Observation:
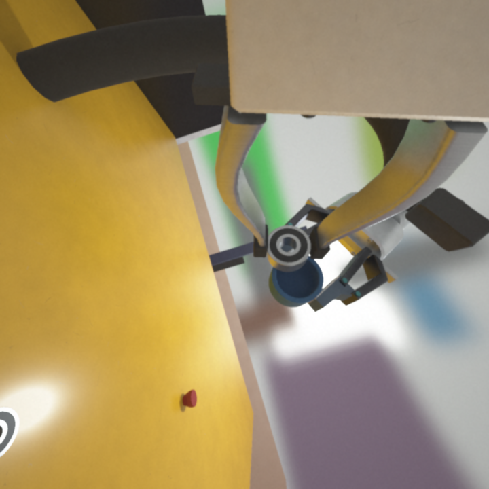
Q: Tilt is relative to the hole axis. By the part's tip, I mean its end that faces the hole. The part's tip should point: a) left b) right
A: a
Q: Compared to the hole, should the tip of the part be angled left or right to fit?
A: Left.
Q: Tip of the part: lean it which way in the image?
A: Left
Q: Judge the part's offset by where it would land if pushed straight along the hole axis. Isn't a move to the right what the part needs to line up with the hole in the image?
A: Yes
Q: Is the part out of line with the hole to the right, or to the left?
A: left
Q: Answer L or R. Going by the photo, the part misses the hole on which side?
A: L
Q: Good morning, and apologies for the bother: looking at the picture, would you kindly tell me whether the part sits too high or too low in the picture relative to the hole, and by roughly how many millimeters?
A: Too high, by 20.6 mm
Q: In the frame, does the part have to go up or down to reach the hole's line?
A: It has to go down in the frame.
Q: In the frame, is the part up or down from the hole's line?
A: It's up from the line in the frame.
